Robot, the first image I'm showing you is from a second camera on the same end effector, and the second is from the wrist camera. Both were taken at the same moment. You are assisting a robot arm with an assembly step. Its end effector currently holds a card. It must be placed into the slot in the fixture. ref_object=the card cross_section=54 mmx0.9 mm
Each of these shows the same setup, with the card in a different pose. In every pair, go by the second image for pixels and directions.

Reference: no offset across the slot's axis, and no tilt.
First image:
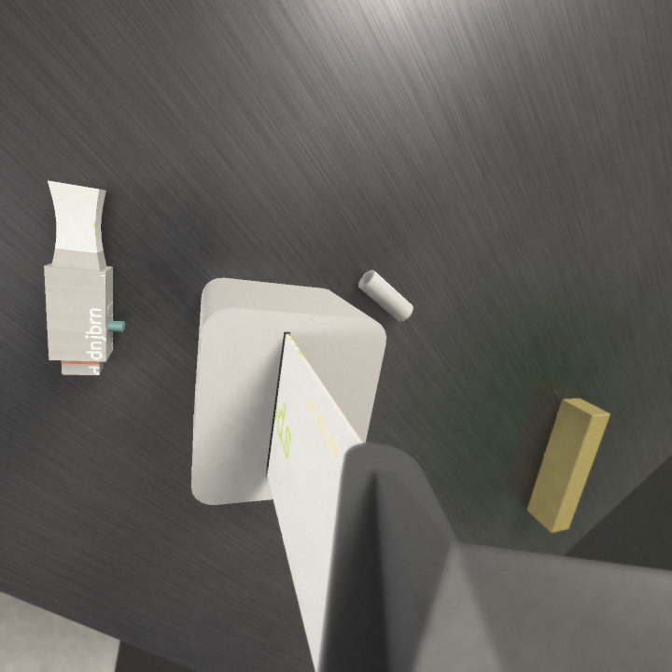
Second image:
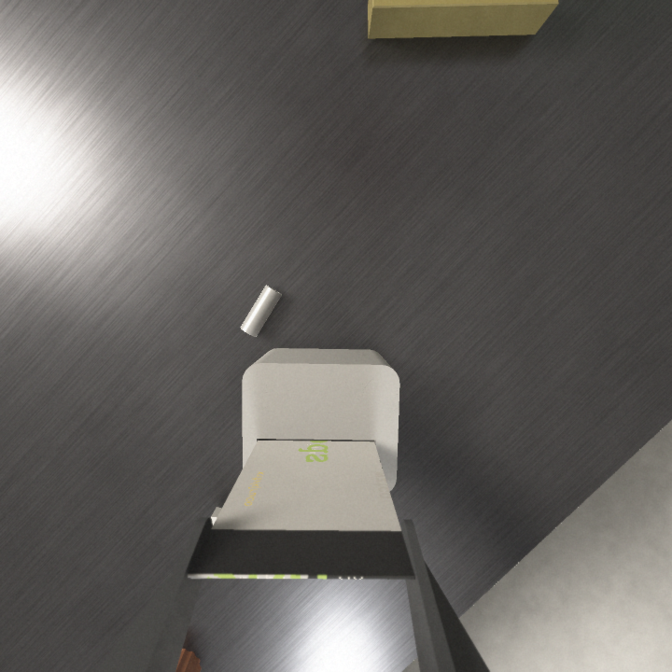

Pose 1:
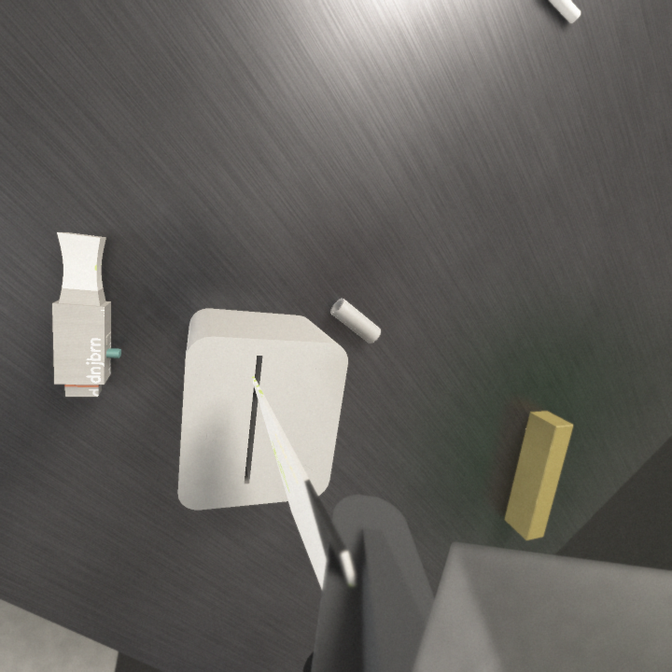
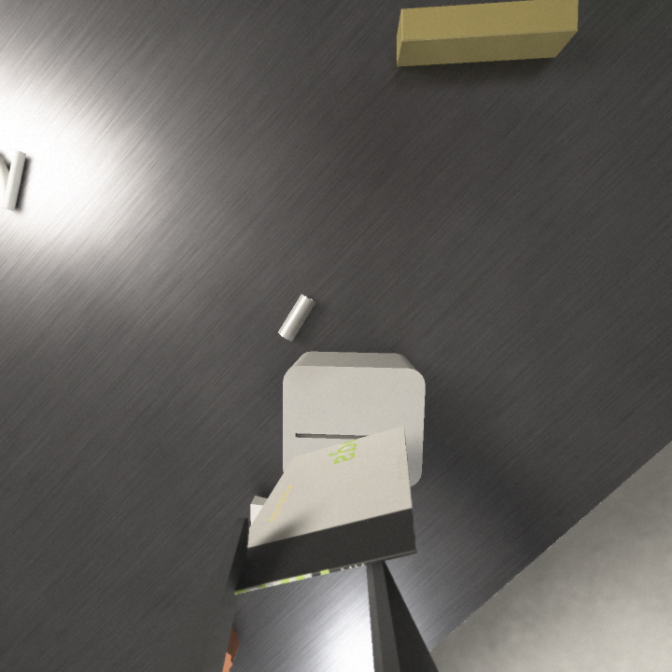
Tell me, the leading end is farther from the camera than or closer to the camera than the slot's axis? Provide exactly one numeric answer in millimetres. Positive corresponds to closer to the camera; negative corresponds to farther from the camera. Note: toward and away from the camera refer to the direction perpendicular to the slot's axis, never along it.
4.7
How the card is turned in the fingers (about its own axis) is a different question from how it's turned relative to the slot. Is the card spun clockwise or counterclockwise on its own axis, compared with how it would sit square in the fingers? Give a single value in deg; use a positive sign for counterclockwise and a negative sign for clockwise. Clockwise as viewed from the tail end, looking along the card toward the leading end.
20.2
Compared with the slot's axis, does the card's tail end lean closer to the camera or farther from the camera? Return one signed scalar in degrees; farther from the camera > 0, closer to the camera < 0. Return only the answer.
0.2
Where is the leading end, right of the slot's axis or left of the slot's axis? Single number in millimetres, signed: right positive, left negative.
-0.4
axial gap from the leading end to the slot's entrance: 19.4 mm

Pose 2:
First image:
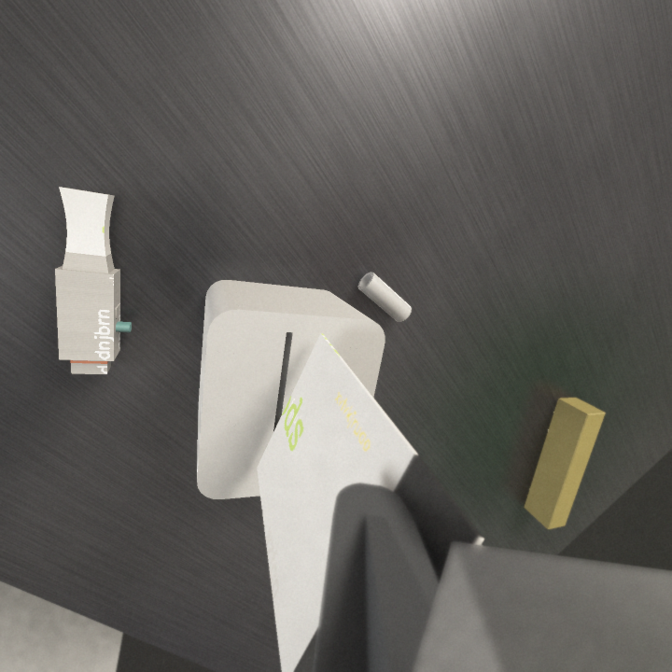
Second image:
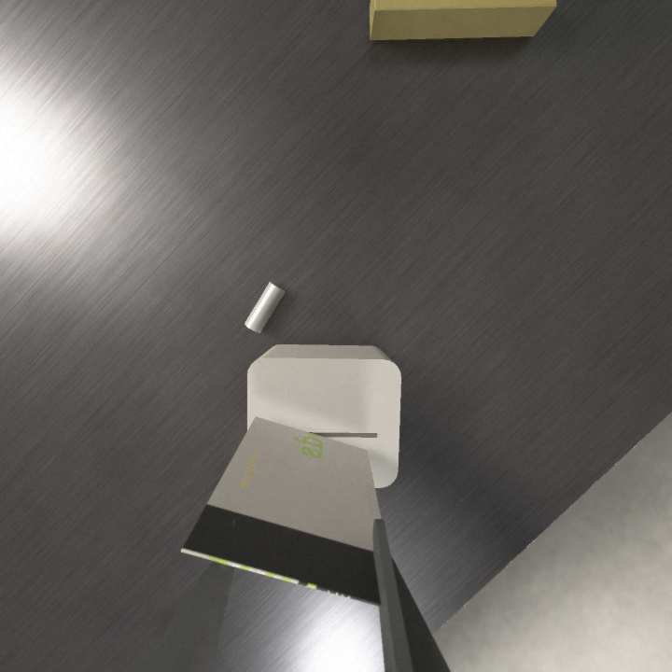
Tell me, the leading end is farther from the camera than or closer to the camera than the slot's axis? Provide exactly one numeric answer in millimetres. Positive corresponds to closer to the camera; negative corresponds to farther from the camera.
1.5
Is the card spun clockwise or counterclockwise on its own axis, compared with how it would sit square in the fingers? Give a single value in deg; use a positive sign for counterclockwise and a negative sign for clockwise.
-16.8
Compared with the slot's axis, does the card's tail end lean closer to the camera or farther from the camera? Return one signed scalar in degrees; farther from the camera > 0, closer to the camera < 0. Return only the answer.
3.2
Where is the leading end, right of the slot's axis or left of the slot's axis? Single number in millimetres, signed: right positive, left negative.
-3.8
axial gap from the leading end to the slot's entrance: 4.3 mm
